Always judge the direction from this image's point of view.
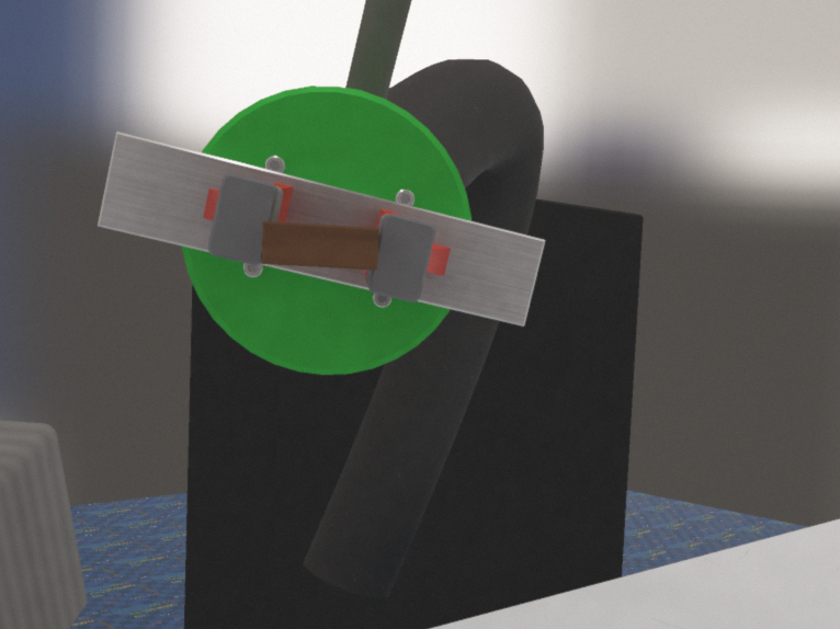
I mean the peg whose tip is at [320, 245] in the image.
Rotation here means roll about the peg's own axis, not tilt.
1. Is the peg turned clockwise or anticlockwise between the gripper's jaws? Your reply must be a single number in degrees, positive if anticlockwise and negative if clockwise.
10
